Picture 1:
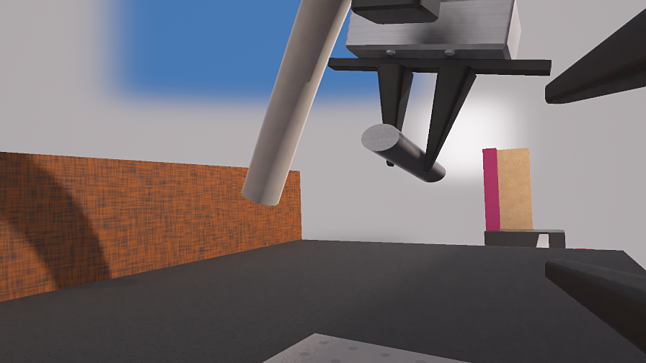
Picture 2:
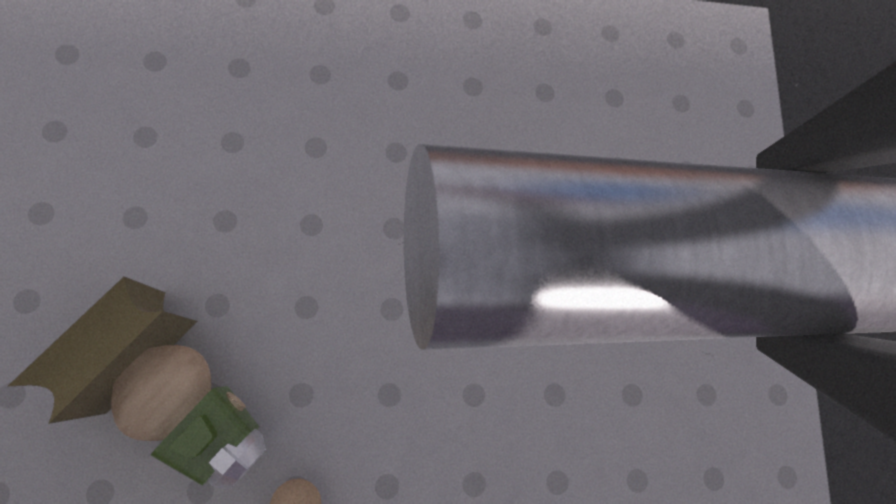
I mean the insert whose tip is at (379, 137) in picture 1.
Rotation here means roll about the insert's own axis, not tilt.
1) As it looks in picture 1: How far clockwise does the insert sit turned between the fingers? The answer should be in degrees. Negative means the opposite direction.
-12
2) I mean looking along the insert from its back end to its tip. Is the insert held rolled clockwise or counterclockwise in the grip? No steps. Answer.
Clockwise
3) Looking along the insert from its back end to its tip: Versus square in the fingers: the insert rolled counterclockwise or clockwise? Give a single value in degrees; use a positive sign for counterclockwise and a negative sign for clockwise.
-12
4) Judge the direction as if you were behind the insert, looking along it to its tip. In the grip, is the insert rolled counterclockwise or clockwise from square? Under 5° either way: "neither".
Clockwise
